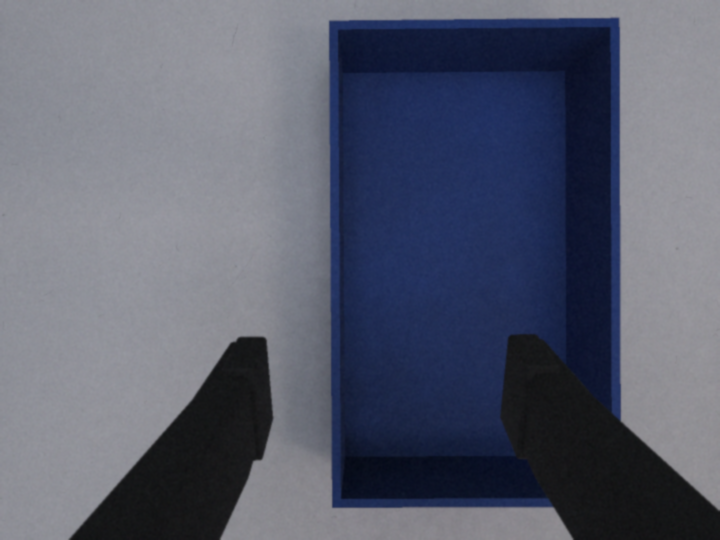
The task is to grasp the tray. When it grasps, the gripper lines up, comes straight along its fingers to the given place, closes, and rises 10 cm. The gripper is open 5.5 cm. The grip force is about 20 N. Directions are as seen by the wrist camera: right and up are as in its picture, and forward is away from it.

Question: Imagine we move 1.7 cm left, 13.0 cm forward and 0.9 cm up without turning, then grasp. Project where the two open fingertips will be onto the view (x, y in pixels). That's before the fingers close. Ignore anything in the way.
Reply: (283, 303) and (394, 302)

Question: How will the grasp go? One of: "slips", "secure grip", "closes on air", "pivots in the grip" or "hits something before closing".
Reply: secure grip
